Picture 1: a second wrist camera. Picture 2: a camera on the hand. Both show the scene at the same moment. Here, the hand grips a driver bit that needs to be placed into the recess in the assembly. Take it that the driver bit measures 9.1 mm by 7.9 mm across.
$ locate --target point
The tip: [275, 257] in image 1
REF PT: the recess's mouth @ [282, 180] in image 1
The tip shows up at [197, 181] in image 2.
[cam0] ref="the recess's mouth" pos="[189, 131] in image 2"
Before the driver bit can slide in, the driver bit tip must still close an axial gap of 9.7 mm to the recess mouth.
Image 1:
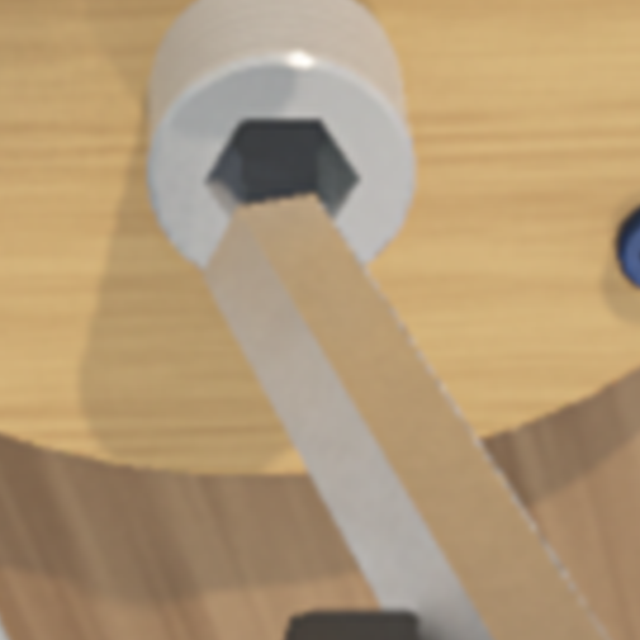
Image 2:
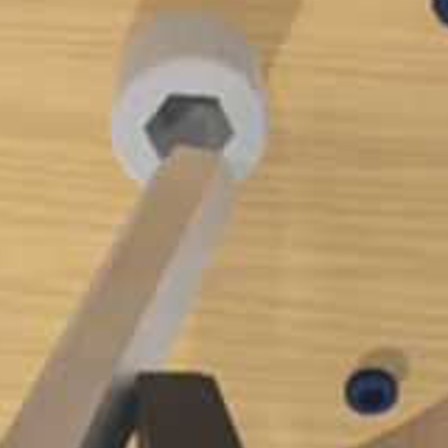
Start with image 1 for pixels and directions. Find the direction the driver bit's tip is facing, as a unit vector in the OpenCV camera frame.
[-0.35, -0.56, 0.75]
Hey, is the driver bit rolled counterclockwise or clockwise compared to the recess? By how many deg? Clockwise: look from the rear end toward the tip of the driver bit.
0 deg
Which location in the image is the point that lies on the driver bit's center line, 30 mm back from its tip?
[454, 555]
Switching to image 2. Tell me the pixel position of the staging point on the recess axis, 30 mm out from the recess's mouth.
[194, 297]
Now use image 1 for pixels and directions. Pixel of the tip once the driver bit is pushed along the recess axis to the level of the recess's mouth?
[271, 176]
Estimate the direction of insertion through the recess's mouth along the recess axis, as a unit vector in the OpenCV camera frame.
[-0.09, -0.59, 0.80]
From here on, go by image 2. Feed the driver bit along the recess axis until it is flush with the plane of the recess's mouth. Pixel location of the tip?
[195, 133]
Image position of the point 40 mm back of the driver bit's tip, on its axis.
[71, 430]
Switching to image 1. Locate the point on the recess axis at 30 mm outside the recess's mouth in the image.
[300, 463]
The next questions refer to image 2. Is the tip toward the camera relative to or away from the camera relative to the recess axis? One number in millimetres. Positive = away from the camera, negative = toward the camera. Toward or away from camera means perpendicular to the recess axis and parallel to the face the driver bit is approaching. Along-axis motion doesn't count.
0.4
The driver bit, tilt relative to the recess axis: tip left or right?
right
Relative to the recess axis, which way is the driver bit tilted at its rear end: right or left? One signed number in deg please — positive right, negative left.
-15
